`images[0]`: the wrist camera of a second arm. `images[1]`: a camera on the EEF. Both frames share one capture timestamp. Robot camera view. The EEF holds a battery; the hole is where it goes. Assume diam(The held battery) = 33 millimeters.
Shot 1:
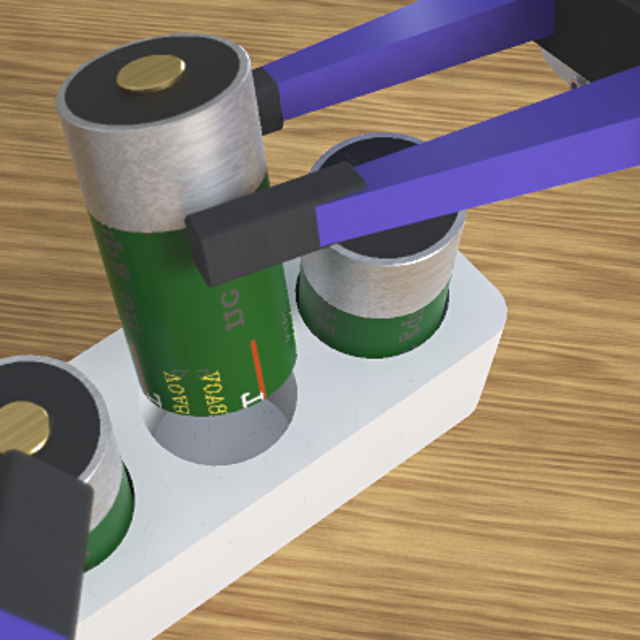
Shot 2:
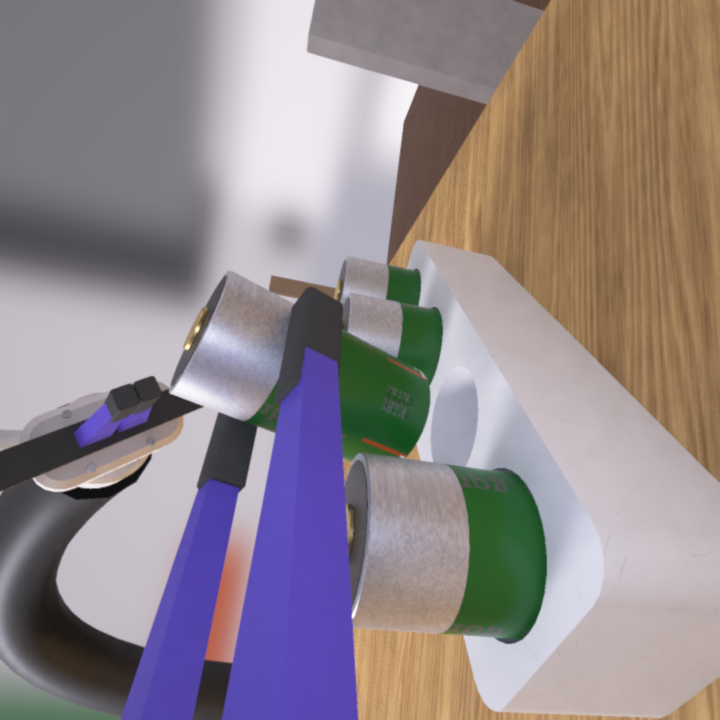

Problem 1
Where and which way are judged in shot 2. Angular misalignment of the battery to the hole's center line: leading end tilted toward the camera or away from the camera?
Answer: away
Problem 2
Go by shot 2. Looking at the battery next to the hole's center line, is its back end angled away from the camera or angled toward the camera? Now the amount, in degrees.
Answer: toward, 17°
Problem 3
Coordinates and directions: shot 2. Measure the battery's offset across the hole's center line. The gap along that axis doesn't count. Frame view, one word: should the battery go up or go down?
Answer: up
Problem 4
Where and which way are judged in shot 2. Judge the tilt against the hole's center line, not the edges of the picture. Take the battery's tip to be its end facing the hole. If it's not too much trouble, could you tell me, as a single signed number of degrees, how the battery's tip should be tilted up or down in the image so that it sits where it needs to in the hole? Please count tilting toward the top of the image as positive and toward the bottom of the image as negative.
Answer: +13°
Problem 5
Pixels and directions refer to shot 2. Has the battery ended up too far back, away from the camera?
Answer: Yes
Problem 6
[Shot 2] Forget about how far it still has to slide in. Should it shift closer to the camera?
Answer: Yes
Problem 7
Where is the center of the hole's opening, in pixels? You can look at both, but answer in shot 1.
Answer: (218, 394)
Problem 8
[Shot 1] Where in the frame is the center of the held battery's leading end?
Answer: (217, 363)
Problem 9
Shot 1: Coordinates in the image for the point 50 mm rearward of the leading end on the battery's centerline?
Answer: (165, 139)
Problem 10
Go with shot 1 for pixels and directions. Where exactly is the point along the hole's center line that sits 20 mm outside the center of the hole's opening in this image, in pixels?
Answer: (213, 346)
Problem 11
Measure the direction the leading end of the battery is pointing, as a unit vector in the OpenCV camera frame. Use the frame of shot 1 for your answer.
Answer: [0.17, 0.67, 0.72]
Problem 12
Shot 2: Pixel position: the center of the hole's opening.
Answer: (451, 422)
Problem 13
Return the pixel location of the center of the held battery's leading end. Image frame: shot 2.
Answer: (394, 418)
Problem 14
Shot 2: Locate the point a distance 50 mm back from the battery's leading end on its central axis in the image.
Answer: (240, 348)
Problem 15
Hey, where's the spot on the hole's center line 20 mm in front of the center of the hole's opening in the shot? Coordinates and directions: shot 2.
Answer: (388, 412)
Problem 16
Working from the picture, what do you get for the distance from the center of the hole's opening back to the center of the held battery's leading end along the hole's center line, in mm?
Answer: 17 mm
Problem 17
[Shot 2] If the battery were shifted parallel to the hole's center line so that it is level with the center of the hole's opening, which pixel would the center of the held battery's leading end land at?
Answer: (448, 426)
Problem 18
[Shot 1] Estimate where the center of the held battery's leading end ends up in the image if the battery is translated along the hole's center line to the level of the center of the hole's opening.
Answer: (221, 404)
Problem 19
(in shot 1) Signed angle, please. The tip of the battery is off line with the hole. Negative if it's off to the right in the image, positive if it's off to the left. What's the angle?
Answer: -6°
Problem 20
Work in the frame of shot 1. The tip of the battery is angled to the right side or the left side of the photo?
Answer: It is angled to the right side.
